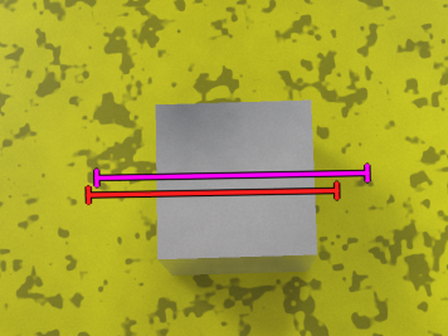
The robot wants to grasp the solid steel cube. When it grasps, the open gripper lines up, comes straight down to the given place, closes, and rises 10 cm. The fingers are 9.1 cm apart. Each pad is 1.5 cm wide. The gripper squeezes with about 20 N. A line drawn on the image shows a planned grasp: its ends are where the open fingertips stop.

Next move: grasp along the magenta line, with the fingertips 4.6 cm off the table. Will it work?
Yes.
